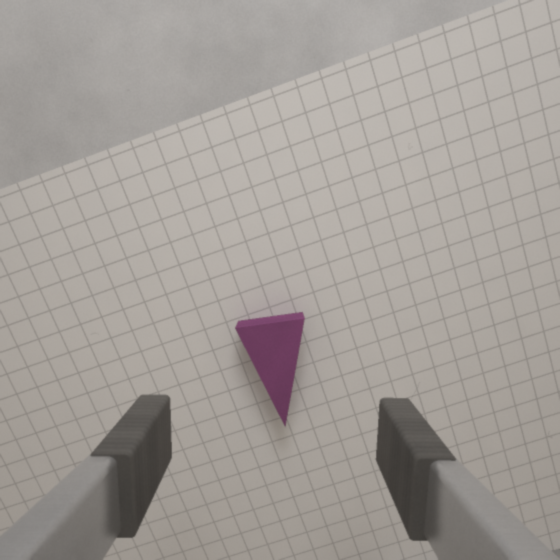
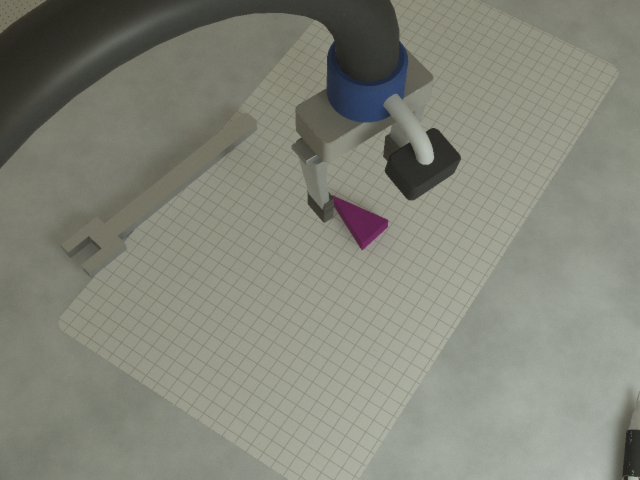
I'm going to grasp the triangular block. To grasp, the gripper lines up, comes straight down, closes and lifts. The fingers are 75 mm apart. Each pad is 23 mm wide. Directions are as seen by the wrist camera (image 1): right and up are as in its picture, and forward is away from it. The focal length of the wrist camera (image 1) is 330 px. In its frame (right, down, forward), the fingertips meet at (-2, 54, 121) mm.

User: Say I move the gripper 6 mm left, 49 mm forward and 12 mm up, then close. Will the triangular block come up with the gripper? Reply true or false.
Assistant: false

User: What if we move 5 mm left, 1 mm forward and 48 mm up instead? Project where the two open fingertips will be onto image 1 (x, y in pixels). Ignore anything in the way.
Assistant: (157, 295) and (361, 299)

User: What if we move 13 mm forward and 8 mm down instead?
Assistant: (181, 433) and (367, 435)
